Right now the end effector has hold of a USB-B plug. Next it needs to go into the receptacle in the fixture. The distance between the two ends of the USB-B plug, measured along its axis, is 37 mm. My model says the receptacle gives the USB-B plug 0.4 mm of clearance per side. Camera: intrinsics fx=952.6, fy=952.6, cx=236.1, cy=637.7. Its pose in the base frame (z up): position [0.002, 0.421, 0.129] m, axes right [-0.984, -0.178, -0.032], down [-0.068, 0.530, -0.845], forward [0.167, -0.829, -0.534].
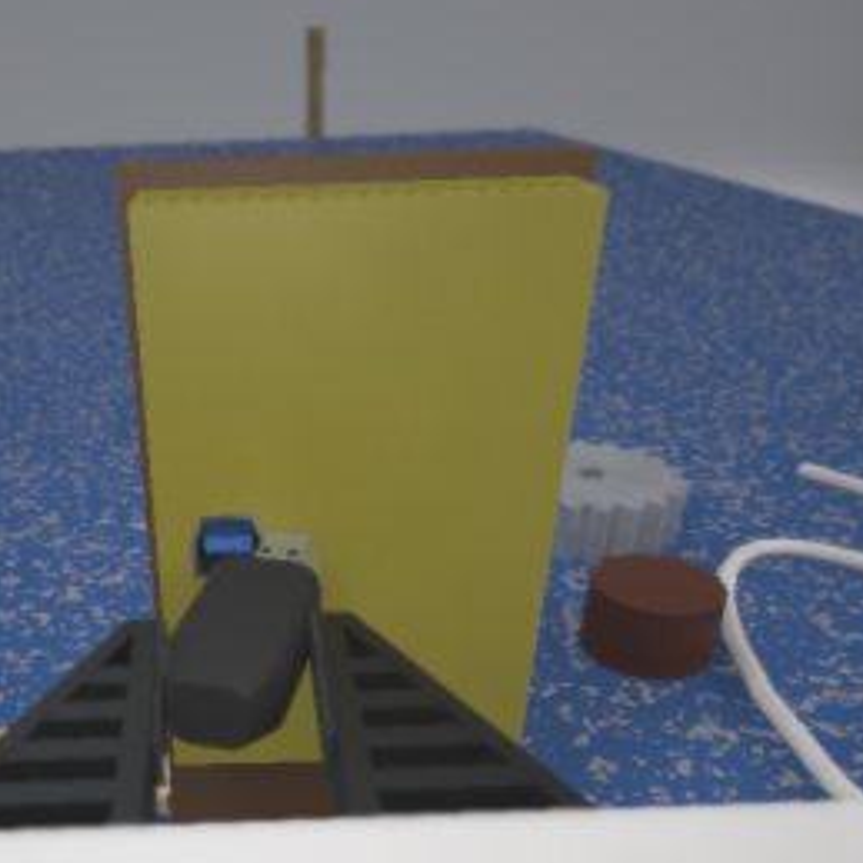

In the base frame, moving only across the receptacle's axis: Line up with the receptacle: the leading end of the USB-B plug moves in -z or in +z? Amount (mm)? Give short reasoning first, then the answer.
Move right ≈ -8.2 mm, along [-0.98, -0.18, 0.02]
Move away from the camera ≈ -1.3 mm, along [-0.02, 0.00, -1.00]
z: -8.2 × 0.02 + -1.3 × -1.0 = 1.1 mm
Answer: +z, 1.1 mm
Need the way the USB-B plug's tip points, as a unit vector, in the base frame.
[-0.10, -0.99, 0.00]
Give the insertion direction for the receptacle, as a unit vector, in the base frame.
[0.18, -0.98, 0.00]
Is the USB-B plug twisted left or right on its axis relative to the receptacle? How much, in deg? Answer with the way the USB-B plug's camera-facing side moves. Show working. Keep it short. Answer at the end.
Across its tip, its midline runs from (261, 553) to (318, 559)
Matched to the receptacle, that would run from (261, 553) to (318, 559)
So it's rolled about 0°
Answer: 0°
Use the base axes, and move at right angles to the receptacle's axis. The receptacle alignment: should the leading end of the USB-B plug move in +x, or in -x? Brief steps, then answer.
Move right ≈ -8.2 mm, along [-0.98, -0.18, 0.02]
Move away from the camera ≈ -1.3 mm, along [-0.02, 0.00, -1.00]
x: -8.2 × -0.98 + -1.3 × -0.02 = 8.1 mm
Answer: +x
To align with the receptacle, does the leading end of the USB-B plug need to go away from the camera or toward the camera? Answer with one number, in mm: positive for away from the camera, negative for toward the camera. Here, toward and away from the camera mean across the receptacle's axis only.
-1.3
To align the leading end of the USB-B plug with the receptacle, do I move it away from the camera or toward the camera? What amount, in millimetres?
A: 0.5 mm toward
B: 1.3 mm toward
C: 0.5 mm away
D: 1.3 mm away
B
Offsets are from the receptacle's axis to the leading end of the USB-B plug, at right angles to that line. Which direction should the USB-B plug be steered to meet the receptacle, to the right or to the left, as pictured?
It should be steered to the left.
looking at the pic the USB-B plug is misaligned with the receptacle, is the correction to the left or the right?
to the left
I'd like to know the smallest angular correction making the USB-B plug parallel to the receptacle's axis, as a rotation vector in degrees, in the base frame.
[0, 0, 16]
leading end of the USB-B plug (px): (289, 556)
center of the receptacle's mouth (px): (228, 547)
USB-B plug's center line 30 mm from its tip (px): (226, 680)
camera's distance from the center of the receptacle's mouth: 13.1 cm
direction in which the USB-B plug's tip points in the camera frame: [0.28, -0.52, 0.81]
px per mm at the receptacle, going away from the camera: 6.6
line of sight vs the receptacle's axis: 27°
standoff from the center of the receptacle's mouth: 1.2 mm
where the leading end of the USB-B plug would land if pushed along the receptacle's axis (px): (289, 552)
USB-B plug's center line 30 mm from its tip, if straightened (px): (302, 683)
